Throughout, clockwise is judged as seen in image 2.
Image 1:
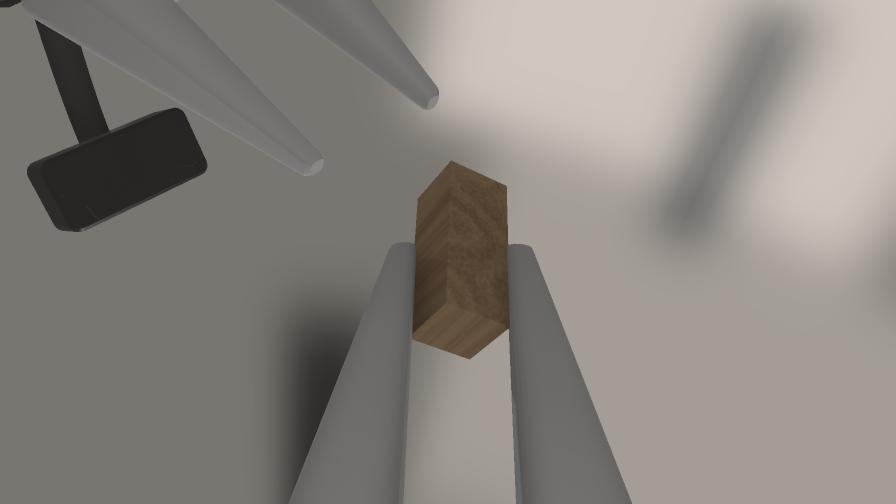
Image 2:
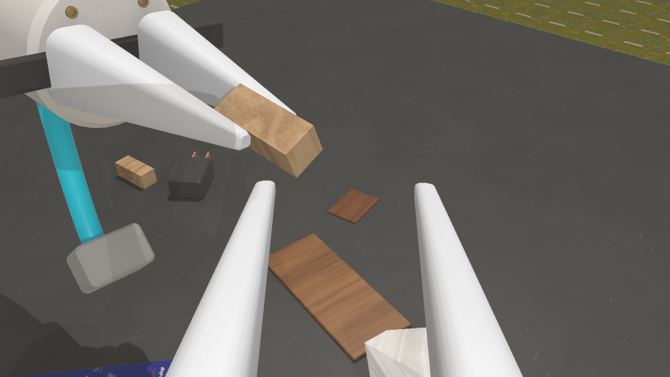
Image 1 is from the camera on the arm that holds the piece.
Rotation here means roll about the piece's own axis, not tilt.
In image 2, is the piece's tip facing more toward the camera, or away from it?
toward
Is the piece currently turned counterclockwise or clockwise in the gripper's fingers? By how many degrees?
counterclockwise, 31°
